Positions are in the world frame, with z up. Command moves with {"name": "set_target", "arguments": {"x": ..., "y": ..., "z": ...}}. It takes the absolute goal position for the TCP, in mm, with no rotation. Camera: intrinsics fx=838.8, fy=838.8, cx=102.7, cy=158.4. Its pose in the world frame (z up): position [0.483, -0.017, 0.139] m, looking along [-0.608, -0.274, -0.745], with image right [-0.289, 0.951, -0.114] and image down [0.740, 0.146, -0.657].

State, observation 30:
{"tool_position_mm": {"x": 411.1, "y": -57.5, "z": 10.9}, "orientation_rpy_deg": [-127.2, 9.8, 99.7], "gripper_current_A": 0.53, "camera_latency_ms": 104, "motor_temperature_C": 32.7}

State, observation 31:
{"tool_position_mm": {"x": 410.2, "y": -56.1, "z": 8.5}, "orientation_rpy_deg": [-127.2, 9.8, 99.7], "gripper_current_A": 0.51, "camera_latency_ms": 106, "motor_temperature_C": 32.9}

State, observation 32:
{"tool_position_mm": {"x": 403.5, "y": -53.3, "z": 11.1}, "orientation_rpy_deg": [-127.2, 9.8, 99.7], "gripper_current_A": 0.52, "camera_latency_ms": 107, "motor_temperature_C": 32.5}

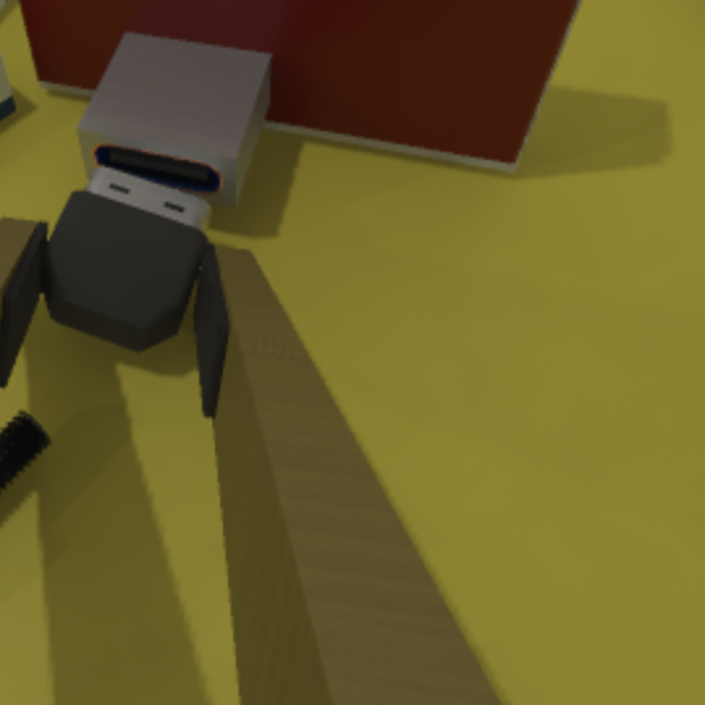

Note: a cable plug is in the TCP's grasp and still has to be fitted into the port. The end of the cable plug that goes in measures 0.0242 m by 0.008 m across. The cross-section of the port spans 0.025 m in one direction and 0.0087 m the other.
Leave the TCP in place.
{"name": "set_target", "arguments": {"x": 403.5, "y": -53.3, "z": 11.1}}
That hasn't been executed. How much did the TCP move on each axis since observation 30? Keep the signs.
{"x": -7.6, "y": 4.2, "z": 0.2}
